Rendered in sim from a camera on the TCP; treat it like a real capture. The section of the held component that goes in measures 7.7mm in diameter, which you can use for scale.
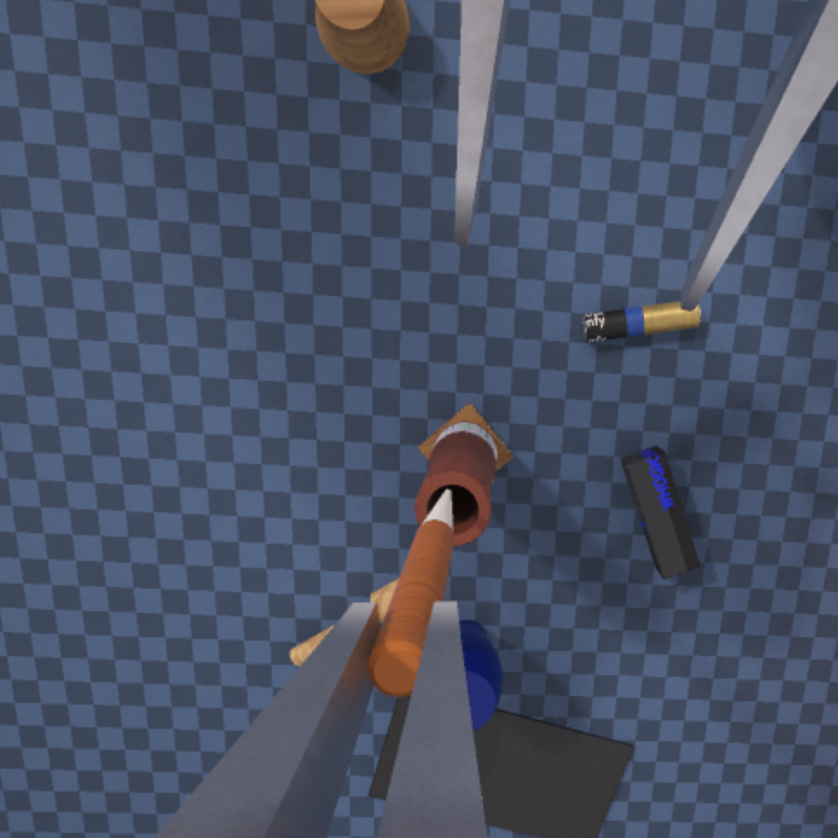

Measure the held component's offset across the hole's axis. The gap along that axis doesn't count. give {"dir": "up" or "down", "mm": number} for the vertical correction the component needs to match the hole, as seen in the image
{"dir": "down", "mm": 4.9}
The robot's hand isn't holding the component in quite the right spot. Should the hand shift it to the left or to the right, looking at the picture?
It should shift it to the right.
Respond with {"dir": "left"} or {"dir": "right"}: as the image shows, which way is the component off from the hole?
{"dir": "left"}
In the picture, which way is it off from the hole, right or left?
left
